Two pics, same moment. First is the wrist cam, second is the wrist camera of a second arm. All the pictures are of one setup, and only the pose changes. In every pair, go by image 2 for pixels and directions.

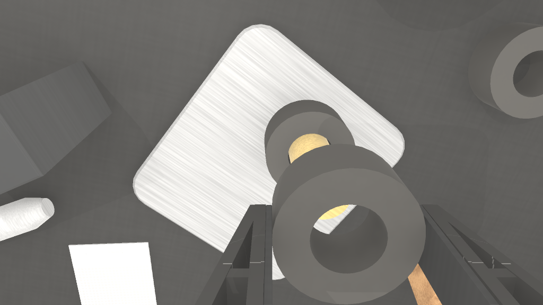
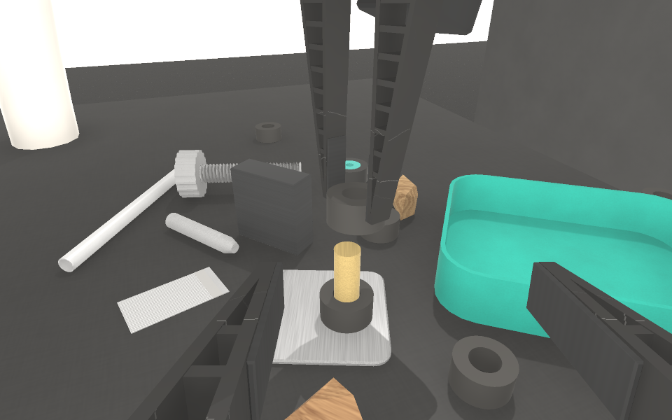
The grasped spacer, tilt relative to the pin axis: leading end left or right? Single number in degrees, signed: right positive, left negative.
-1
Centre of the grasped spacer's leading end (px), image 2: [355, 221]

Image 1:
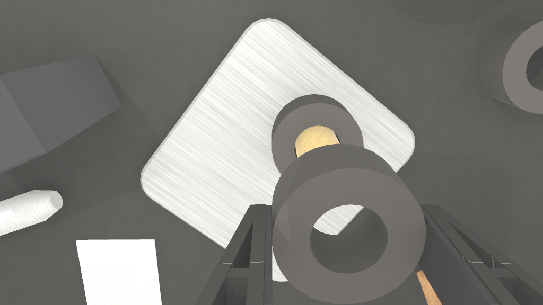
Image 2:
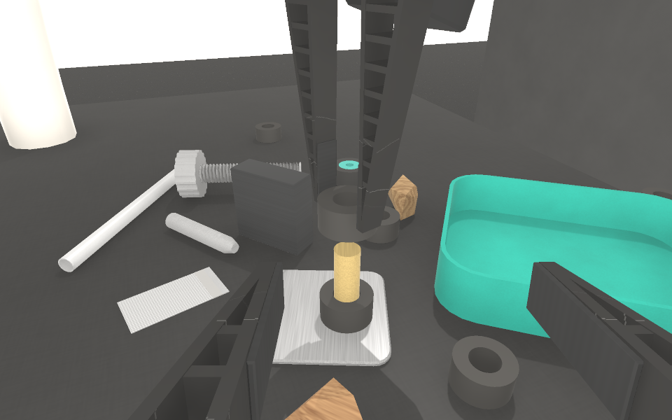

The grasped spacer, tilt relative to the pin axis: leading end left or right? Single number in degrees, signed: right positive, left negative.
0
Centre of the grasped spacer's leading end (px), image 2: [347, 226]

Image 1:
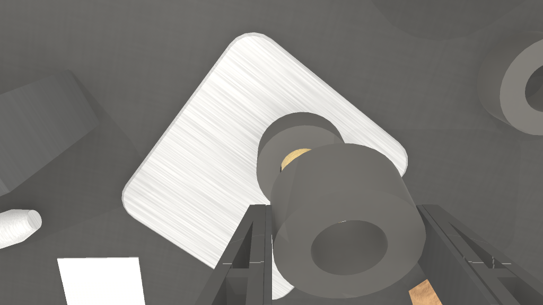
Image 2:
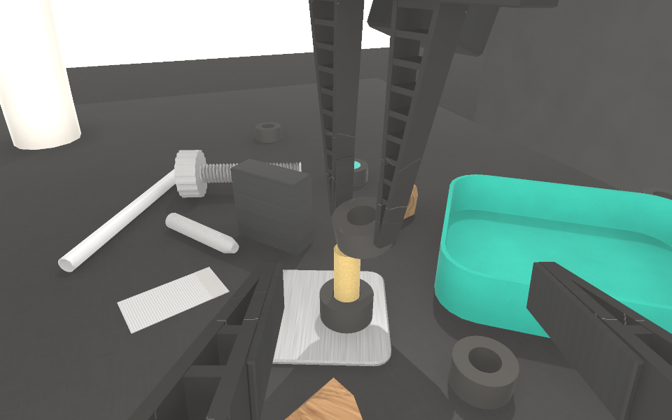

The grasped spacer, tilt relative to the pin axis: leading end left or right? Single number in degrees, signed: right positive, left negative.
8
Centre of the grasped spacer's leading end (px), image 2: [365, 238]
